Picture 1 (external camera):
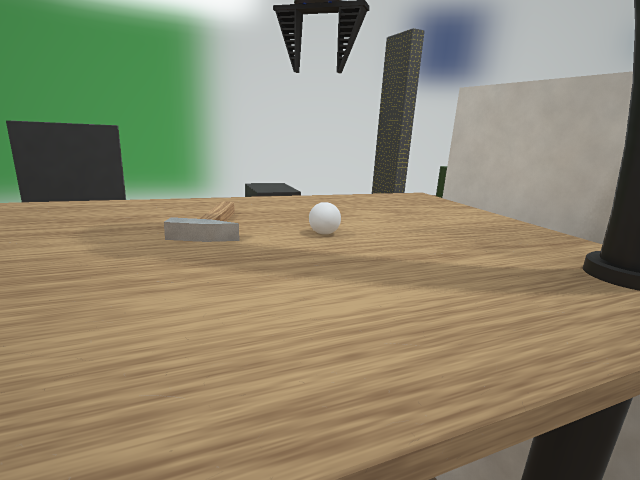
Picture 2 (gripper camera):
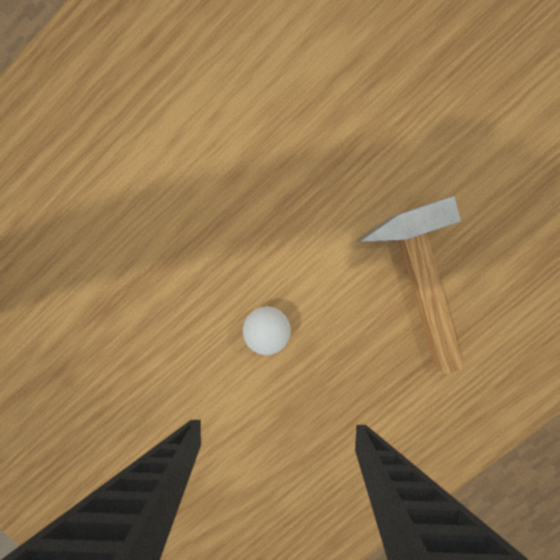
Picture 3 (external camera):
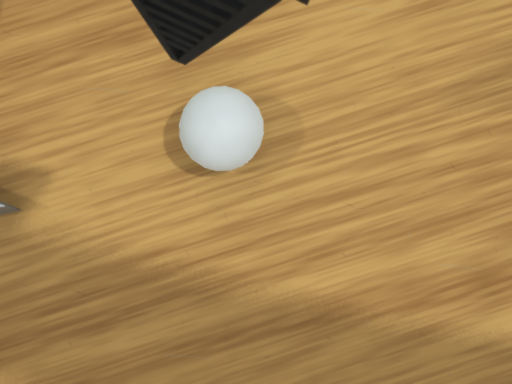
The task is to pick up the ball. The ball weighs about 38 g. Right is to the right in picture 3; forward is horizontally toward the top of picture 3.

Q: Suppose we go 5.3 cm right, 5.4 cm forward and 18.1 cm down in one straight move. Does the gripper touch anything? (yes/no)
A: no
